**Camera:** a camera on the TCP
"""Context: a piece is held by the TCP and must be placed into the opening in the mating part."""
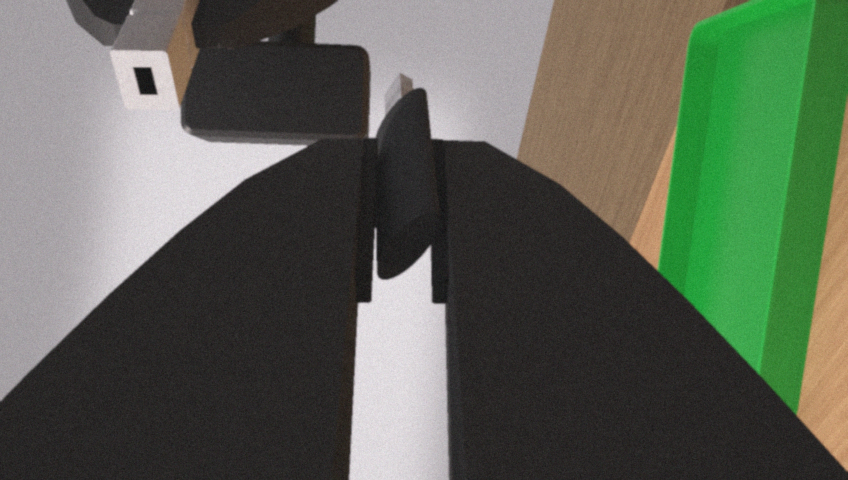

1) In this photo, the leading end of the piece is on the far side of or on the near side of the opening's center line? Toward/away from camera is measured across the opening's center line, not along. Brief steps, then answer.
Tip at x=398, y=86, opening at x=145, y=81
Gap along the axis ≈ 2.8 mm
Pushed straight in, it lands at x=398, y=73
Its miss has a component of 69.3 px to the near side
Scale that way ≈ 6.57 px/mm
Offset = 69.3 / 6.57 = 10.5 mm
Answer: near side
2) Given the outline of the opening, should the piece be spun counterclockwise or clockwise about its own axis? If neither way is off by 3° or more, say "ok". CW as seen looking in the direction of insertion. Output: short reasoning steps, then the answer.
Across its tip, its midline runs from x=392, y=83 to x=404, y=89
Matched to the opening, that would run from x=391, y=86 to x=405, y=86
So it's rolled about 31° clockwise
Answer: counterclockwise
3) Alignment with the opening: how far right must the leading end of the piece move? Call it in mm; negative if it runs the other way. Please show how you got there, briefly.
Tip at x=398, y=86, opening at x=145, y=81
Gap along the axis ≈ 2.8 mm
Pushed straight in, it lands at x=398, y=73
Its miss has a component of 245.8 px right
Scale that way ≈ 8.13 px/mm
Offset = 245.8 / 8.13 = 30.2 mm
Answer: -30.2
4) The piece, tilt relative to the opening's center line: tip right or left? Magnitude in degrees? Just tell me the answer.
2° left
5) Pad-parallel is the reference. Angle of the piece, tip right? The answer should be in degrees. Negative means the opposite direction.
-2
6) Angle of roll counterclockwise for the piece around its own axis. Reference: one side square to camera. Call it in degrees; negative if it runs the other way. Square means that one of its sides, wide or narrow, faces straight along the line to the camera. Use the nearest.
-34
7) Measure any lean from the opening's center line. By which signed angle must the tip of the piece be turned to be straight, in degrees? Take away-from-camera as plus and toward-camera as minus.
-3°
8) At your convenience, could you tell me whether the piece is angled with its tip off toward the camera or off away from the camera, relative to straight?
Away
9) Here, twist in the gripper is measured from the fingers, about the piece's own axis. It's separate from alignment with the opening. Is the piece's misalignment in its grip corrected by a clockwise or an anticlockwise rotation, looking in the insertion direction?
Anticlockwise
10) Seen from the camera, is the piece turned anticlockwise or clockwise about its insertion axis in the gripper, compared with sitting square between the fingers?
Clockwise
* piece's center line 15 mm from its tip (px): x=402, y=159
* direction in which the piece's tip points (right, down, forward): [-0.05, -0.67, 0.74]
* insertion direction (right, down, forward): [-0.01, -0.71, 0.71]
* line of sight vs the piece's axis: 32°
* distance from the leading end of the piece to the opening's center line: 32.0 mm
